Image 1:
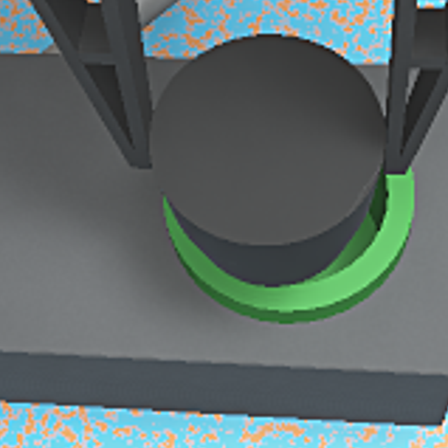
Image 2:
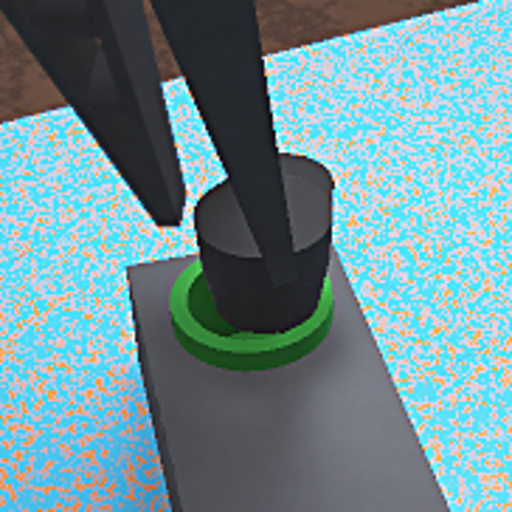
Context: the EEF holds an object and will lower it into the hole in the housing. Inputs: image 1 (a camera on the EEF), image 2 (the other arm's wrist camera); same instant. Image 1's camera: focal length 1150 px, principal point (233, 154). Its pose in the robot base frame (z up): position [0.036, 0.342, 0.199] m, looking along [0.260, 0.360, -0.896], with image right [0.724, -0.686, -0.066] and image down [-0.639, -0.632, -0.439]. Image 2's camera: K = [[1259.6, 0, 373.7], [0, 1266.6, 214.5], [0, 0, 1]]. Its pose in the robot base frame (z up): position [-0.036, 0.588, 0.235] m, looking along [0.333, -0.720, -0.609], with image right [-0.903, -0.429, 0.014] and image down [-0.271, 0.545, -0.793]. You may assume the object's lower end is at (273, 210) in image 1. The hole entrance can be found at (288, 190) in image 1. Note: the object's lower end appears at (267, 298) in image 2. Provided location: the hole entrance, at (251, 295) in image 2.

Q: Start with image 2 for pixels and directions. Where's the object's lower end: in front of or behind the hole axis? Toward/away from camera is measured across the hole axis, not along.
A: in front
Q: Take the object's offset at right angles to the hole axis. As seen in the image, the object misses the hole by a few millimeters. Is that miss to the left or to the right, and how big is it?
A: To the right, 4 mm
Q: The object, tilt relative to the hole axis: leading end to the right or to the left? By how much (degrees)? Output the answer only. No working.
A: 0.0°
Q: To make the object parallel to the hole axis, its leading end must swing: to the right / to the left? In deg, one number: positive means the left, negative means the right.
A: 0.0
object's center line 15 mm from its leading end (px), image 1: (269, 167)
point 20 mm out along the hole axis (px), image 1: (284, 130)
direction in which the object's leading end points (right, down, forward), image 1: [0.07, 0.44, 0.90]
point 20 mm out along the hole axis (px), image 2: (247, 228)
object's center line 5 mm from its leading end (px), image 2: (266, 281)
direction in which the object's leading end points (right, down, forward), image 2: [-0.01, 0.79, 0.61]
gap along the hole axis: 0 mm
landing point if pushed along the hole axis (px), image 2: (267, 298)
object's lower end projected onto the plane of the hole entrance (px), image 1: (273, 210)
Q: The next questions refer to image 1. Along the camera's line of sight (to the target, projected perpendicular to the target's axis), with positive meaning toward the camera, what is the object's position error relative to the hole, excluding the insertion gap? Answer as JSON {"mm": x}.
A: {"mm": 3}
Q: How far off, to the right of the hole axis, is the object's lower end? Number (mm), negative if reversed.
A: -2
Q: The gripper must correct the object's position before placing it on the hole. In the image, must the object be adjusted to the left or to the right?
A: To the right
